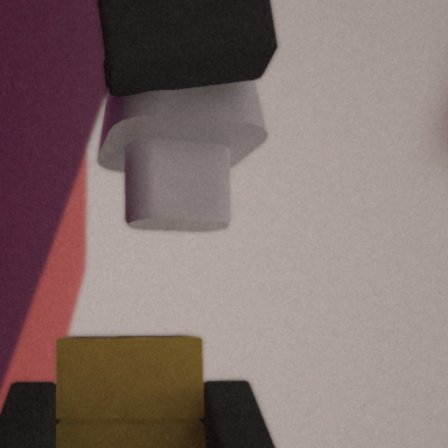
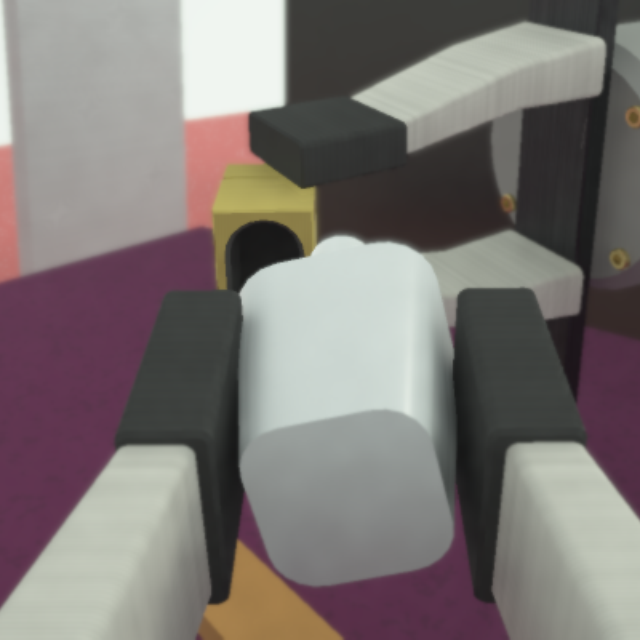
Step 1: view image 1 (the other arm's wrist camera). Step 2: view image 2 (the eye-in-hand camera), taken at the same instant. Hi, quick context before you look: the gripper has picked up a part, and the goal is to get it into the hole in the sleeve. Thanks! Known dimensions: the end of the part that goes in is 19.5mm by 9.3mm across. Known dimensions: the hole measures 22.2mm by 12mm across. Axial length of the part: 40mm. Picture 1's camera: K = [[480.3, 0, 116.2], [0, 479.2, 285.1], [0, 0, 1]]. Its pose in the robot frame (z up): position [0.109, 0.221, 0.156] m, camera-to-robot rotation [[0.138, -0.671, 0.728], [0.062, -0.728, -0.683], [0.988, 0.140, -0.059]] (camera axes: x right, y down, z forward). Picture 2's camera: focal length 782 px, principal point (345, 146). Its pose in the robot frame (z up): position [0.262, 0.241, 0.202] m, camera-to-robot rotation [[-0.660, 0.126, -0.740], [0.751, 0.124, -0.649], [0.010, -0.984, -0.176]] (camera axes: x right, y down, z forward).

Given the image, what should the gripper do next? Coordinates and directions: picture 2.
Tilt the part's tail end 2° to the right, pivoting on its tip. Turn it 13° clockwise, as seen from its tail end. Shift the part 13.4 mm to the left and 10.1 mm away from the viewer. Then guide it straight in.
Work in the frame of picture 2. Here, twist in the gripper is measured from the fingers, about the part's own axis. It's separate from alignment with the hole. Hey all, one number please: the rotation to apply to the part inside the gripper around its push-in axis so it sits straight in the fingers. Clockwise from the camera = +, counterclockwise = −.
13°
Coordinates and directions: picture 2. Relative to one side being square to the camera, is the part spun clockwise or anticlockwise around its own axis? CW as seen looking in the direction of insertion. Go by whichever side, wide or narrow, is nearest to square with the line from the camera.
Anticlockwise
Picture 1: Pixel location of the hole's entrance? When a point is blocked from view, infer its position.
(128, 336)
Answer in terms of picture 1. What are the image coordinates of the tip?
(178, 225)
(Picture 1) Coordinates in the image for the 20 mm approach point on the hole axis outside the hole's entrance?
(127, 239)
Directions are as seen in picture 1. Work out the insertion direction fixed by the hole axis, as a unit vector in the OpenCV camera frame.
[0.01, 1.00, -0.08]
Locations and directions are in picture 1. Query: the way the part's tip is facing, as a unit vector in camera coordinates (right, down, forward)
[0.01, 0.99, -0.11]
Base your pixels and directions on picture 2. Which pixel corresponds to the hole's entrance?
(265, 282)
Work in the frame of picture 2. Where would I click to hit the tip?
(350, 292)
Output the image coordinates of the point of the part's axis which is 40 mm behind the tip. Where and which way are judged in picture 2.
(348, 498)
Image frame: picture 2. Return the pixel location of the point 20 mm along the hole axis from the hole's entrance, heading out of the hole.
(256, 348)
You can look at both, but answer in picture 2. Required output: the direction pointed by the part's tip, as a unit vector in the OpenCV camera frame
[0.01, -0.33, 0.95]
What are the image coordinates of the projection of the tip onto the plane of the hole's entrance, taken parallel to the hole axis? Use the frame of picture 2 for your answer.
(346, 233)
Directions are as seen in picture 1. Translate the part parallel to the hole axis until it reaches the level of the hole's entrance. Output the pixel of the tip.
(181, 338)
